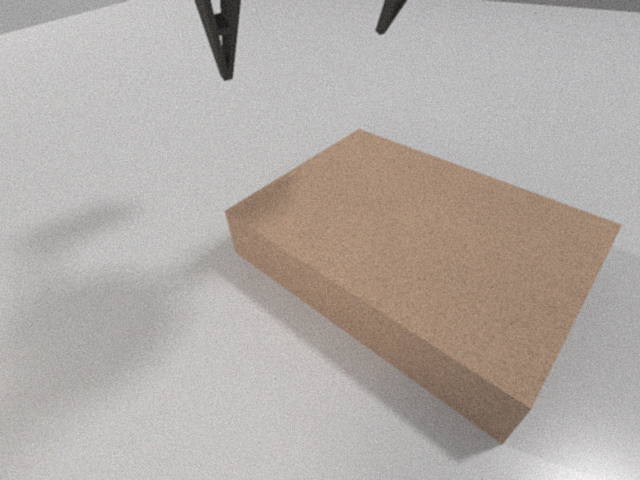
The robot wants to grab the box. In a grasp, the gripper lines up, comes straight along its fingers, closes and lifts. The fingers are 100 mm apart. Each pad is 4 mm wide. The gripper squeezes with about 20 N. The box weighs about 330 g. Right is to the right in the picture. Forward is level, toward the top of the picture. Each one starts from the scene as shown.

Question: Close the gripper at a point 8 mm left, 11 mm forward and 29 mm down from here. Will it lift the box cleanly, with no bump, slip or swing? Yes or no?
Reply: No

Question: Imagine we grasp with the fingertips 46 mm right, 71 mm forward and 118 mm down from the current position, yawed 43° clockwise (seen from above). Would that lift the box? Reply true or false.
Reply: false

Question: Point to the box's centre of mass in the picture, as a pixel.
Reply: [409, 240]

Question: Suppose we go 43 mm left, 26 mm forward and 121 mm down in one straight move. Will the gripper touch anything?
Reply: Yes

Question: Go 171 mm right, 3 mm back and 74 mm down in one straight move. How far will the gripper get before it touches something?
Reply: All the way

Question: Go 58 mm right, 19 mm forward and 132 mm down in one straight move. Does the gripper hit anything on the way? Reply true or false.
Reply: true
